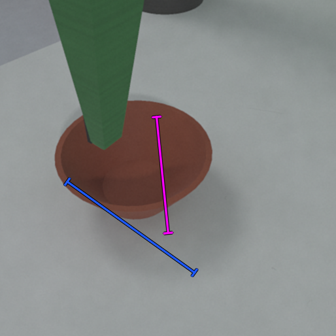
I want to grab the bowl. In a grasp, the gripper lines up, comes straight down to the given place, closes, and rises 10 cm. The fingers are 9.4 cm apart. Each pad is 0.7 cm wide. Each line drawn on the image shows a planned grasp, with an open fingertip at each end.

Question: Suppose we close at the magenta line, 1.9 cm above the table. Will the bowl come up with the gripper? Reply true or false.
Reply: true
